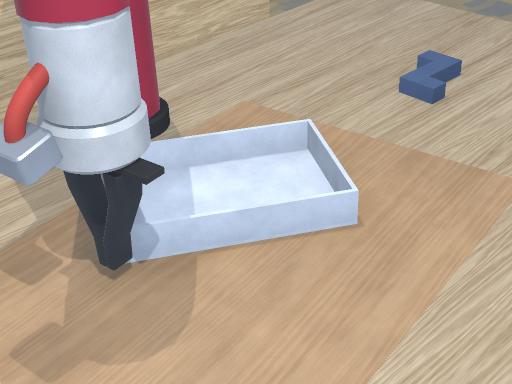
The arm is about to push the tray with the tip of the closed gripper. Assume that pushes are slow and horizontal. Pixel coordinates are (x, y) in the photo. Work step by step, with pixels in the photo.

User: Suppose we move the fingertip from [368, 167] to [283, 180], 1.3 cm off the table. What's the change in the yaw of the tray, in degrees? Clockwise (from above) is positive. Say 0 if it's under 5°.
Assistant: Center of mass: [226, 190]
Looking along the push, its line passes 0.2 cm left of the center of mass.
That leaves almost no lever to turn it.
Answer: 0
